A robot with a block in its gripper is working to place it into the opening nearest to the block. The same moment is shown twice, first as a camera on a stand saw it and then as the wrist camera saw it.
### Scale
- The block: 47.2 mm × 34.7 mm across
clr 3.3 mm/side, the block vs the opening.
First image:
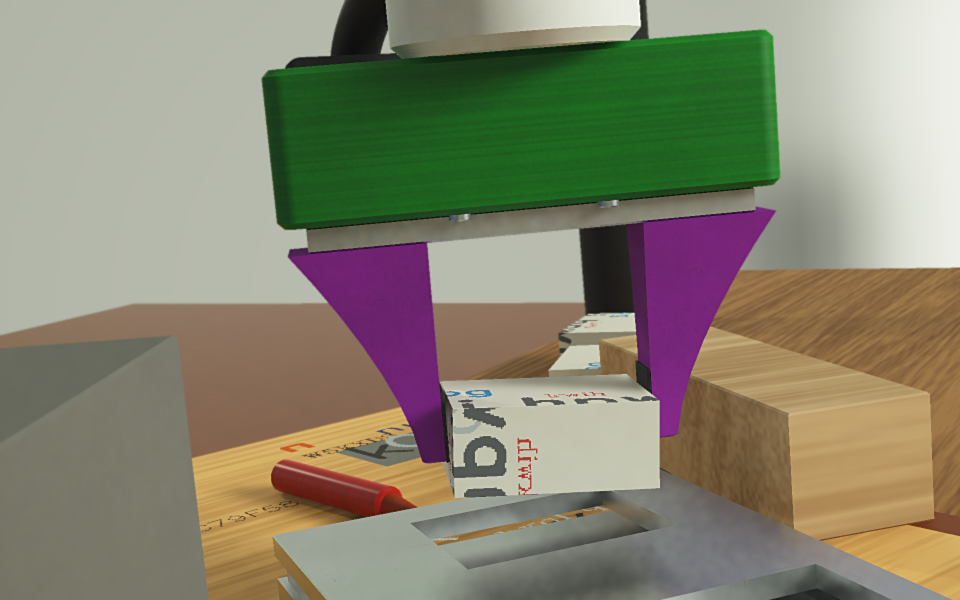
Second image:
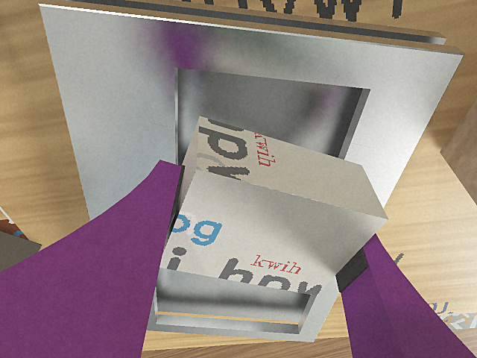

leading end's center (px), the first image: (546, 474)
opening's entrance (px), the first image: (540, 523)
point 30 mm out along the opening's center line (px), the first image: (530, 405)
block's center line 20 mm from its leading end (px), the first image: (544, 392)
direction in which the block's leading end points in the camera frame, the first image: [0.02, 0.99, 0.13]
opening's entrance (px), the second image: (262, 141)
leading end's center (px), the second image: (259, 188)
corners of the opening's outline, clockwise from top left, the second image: (174, 67), (370, 89), (329, 197), (175, 183)
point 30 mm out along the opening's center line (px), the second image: (266, 210)
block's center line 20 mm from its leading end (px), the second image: (267, 242)
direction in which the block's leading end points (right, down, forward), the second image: [-0.05, -0.66, 0.75]
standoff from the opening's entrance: 14.2 mm
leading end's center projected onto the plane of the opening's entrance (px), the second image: (258, 159)
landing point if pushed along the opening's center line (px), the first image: (550, 531)

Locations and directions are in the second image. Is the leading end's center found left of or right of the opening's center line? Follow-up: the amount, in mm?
left, 1.6 mm

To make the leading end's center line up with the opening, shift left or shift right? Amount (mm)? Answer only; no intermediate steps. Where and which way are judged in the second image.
right, 1.6 mm

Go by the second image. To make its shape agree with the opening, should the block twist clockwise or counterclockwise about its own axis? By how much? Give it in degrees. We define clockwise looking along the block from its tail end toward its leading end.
counterclockwise, 15 degrees

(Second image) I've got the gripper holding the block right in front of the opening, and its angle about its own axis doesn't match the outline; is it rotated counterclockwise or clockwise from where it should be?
It's rotated 15° clockwise from where it should be.

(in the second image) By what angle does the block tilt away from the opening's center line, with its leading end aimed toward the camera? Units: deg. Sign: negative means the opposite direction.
1

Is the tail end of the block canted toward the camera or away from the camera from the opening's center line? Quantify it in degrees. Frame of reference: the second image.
away, 1 degree

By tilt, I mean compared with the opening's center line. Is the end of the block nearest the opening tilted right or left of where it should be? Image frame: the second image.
left

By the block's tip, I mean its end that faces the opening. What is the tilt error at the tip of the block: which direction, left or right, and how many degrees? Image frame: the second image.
Left, 4°

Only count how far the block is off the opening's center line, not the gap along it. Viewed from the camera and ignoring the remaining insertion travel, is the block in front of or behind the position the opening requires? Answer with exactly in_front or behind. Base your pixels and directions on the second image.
behind

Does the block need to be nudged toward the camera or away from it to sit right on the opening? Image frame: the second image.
Toward it

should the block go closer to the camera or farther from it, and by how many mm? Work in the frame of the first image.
farther from the camera, 6.5 mm

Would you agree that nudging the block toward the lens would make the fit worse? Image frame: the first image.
Yes
